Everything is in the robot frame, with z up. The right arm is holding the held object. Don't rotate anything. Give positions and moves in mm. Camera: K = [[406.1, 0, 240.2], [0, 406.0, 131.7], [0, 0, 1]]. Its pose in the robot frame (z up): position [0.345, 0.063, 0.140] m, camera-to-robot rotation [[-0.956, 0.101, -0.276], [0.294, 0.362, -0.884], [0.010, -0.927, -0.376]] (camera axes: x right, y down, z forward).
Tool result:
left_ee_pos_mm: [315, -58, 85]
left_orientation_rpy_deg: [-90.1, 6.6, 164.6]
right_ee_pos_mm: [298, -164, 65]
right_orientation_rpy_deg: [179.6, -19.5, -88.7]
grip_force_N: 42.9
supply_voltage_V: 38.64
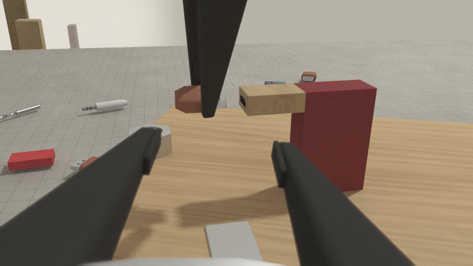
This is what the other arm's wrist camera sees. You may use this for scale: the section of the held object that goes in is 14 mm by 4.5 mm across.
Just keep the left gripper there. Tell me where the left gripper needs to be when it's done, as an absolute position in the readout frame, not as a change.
[315, -58, 85]
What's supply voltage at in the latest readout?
38.64 V
